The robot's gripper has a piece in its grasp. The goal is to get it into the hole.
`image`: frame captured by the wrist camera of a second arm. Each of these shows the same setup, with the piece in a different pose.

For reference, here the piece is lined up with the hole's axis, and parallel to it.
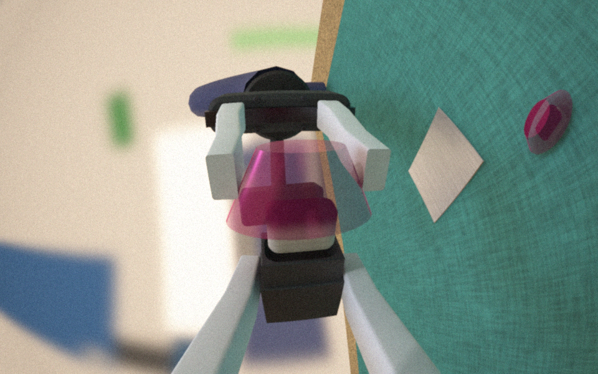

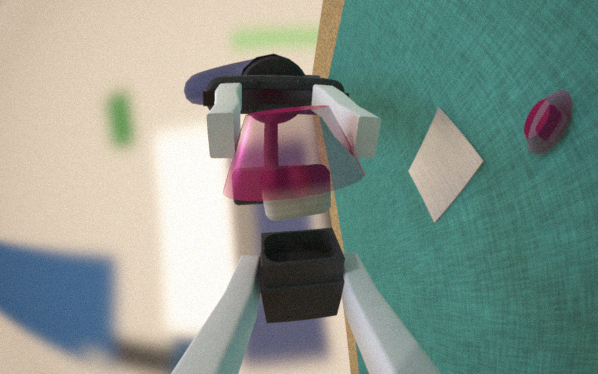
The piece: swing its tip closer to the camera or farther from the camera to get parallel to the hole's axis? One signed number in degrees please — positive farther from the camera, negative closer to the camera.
+2.3
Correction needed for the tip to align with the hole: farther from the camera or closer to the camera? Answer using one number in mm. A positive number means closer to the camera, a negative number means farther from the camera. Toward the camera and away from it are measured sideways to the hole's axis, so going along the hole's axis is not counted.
+6.9
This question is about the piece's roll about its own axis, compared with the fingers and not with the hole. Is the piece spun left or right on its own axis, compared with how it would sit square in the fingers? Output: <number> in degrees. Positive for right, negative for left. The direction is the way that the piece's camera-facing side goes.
-0.3
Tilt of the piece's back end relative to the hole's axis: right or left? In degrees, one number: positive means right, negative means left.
-5.5
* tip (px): (297, 208)

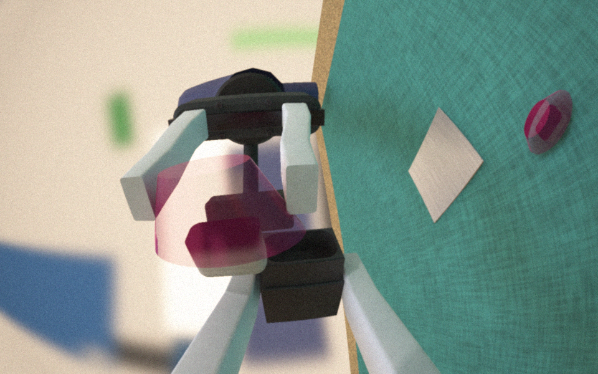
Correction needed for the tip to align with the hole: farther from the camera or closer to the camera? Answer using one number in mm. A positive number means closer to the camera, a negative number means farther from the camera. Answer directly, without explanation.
-7.6
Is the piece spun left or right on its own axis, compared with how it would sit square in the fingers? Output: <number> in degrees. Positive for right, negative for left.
-1.1
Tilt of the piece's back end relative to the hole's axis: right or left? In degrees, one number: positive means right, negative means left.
-5.9
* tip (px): (233, 262)

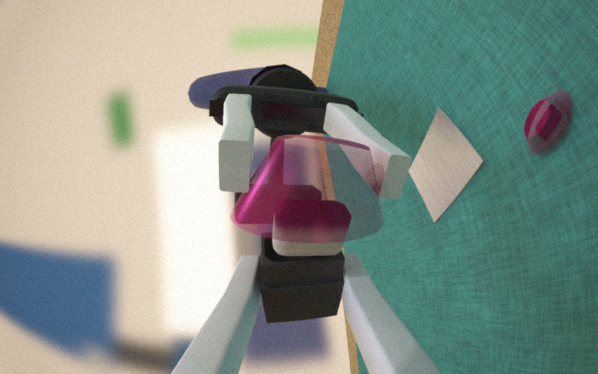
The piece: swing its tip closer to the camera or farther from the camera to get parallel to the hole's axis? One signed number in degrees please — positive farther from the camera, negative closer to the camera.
+1.1
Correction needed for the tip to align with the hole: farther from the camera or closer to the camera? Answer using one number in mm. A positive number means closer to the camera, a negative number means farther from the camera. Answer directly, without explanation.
-4.7
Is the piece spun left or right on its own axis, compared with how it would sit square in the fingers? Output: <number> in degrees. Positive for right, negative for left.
0.0
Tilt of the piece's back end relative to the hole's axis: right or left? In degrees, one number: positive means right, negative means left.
+6.6
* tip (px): (306, 243)
